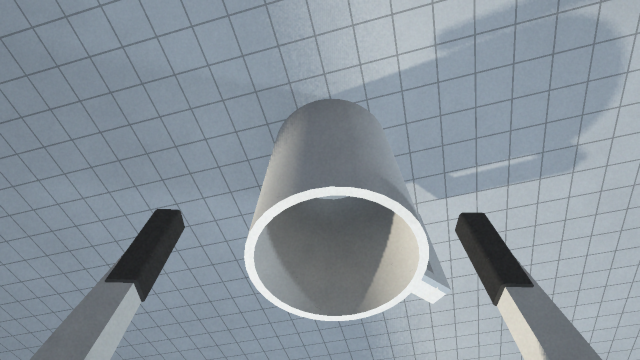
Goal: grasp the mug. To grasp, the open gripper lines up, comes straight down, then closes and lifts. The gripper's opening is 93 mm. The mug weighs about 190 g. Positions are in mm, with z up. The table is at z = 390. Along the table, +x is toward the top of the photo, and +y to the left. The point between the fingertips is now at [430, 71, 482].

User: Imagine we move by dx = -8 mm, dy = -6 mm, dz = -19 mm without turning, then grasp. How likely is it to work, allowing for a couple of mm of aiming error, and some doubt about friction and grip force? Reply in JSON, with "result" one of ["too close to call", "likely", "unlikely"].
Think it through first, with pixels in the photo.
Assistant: Open fingertips: [220, 204] and [451, 207]
Their height above the table: 73 mm
Way in: clear.
The fingers overlap it by 18 mm from their tips.
Width at the pads: 64 mm
Once gripped, the pads press on it about 20° from head-on.
Weight: about 190 g
Center of mass: [342, 195], 18 mm horizontally from the middle of where it's gripped
The pads can hold that.
Answer: {"result": "likely"}

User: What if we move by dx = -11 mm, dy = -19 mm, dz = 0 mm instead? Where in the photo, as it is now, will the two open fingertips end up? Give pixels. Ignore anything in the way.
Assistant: [241, 242] and [502, 245]

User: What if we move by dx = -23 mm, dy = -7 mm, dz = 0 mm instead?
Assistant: [215, 266] and [462, 269]
